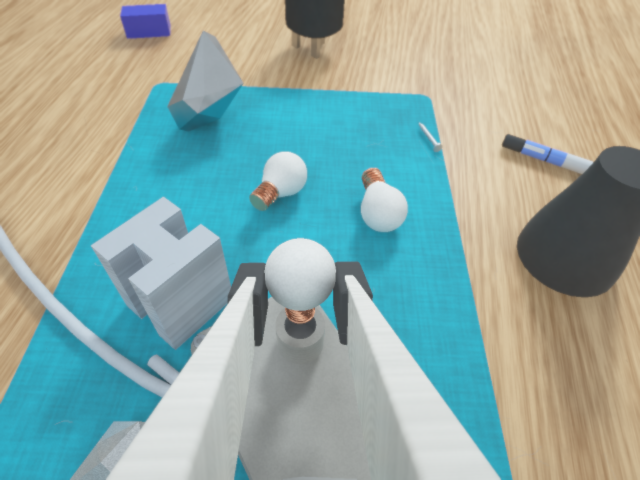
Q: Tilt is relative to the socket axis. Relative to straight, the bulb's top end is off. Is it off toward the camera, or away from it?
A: toward
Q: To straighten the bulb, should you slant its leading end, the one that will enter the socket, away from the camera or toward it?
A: toward
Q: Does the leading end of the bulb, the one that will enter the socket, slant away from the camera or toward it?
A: away
